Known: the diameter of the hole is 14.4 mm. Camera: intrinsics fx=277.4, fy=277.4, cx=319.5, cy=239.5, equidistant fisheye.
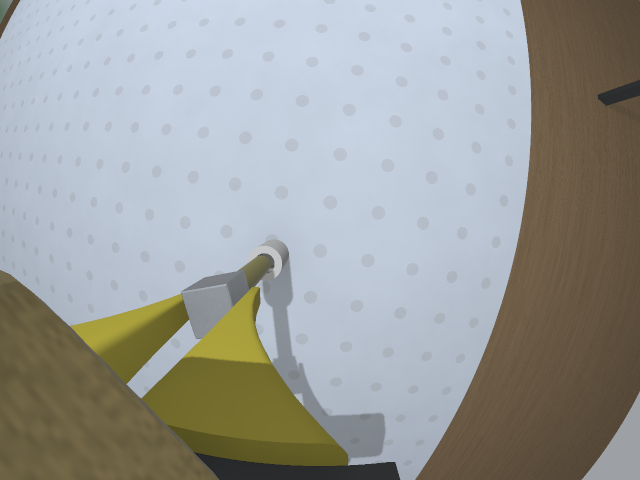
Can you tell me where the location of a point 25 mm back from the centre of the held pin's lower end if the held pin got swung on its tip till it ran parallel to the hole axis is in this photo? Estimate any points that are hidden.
(252, 273)

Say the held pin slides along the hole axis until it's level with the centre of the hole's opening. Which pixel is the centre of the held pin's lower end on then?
(264, 261)

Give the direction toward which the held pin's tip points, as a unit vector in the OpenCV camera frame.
[0.00, -0.10, 0.99]

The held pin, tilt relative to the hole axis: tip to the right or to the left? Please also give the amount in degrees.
0°

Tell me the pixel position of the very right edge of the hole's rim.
(274, 263)

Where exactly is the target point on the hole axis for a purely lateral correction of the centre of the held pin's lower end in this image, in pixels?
(261, 266)

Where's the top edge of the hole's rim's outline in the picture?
(264, 253)

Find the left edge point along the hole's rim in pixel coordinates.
(254, 263)

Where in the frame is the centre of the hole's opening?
(264, 263)

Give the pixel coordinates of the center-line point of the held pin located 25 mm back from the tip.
(252, 273)

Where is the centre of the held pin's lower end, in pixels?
(261, 264)

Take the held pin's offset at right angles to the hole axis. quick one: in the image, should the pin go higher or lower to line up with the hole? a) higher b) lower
b
